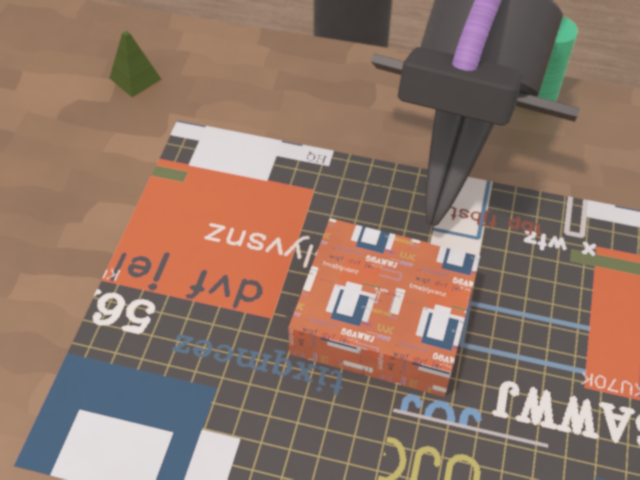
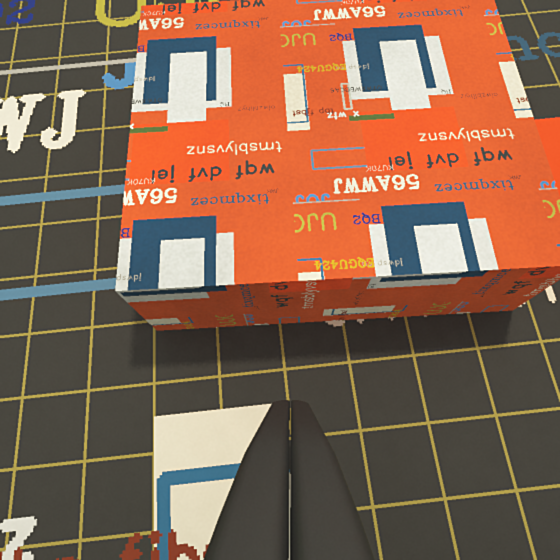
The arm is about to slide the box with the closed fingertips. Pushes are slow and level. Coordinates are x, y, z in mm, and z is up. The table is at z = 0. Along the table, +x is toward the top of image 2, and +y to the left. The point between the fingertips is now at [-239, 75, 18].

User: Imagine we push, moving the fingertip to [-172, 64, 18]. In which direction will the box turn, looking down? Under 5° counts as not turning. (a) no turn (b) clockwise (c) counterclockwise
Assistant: a

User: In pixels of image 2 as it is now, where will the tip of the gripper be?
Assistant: [330, 150]

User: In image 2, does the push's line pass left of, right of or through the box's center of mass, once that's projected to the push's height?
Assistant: Through it

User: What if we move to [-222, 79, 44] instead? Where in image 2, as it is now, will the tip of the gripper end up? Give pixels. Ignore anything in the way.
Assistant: [265, 289]

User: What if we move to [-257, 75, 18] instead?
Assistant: [291, 506]

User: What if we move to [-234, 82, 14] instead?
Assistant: [261, 389]

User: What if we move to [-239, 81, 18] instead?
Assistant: [262, 409]

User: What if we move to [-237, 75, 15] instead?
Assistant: [290, 402]

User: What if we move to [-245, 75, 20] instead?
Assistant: [290, 440]
